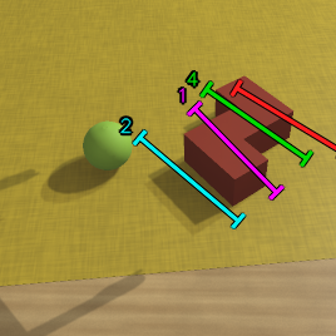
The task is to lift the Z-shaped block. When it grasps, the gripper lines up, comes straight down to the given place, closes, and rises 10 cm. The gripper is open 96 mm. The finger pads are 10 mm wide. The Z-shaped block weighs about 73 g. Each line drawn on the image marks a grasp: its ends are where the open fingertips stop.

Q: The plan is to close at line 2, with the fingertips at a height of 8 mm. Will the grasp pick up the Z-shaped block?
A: No
